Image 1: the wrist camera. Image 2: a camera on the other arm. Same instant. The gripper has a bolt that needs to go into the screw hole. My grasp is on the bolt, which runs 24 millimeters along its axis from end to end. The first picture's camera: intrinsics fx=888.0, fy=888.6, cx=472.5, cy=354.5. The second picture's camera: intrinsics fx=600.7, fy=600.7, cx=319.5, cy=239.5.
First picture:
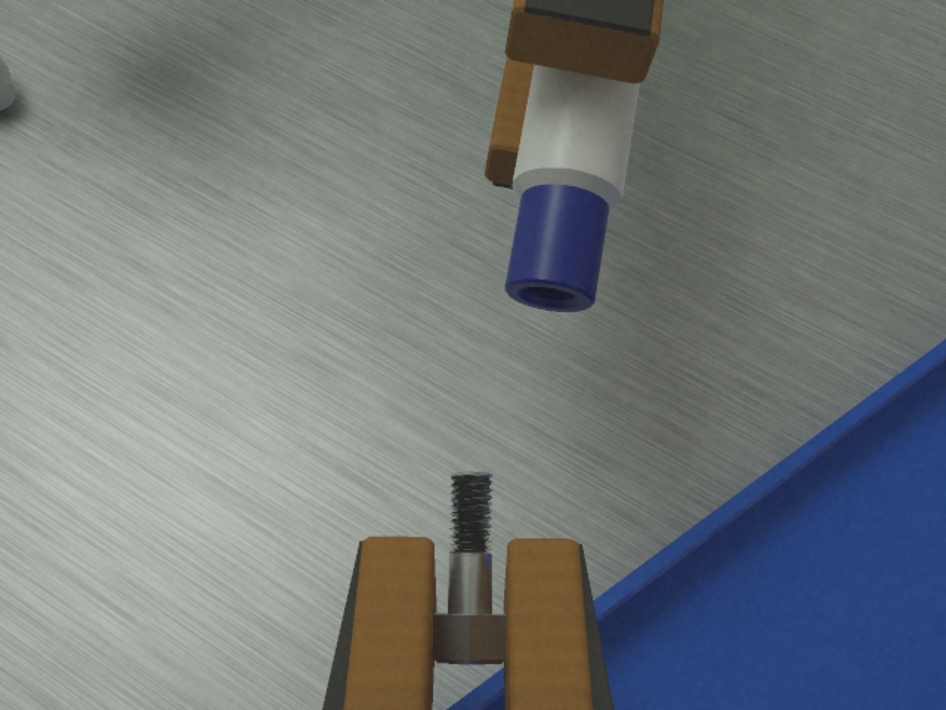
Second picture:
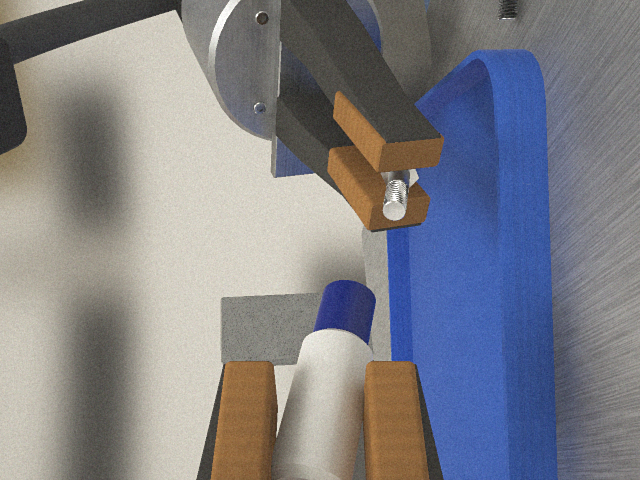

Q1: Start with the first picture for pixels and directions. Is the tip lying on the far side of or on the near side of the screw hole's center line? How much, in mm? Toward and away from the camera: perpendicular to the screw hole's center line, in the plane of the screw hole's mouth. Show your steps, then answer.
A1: The first picture: tip at (471, 473), screw hole at (549, 298)
The second picture: tip at (394, 211), screw hole at (349, 296)
Let g be the gap along the axis, d the offset away from the first picture's camera, and s the offset to the right in the first picture
s ≈ -6.2 mm
In the first picture it looks 25.3 mm out along the axis: 0.95 g + 0.31 d + 0.01 s = 25.3
In the second picture it looks 6.2 mm across the axis (right is positive): 1.0 d + 0.04 s = 6.2
Solving: g = 24.6 mm, d = 6.4 mm
So: far side, 6.4 mm
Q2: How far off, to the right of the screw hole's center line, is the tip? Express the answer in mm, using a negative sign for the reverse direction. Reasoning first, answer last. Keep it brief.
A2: Tip at (471, 473), screw hole at (549, 298)
Gap along the axis ≈ 24.5 mm
Pushed straight in, it lands at (502, 304)
Its miss has a component of 44.6 px left
Scale that way ≈ 7.19 px/mm
Offset = 44.6 / 7.19 = 6.2 mm
So: -6.2
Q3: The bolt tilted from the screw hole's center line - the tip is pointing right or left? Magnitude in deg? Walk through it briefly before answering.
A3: Tip at (471, 473)
20 mm back along its center line: (469, 627)
If it were straight, that would be at (444, 624)
The difference has a component of 25.3 px right
At about 7.64 px/mm, that's 25.3 / 7.64 = 3.3 mm
Its back end leans asin(3.3 / 20) = 9° that way, so its tip points left
So: left, 9°
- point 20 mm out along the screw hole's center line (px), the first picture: (524, 442)
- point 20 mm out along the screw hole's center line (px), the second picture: (363, 236)
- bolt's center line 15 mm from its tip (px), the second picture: (398, 181)
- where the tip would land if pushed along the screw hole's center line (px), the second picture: (381, 284)
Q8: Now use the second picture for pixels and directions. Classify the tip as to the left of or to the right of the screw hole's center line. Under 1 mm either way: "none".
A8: right
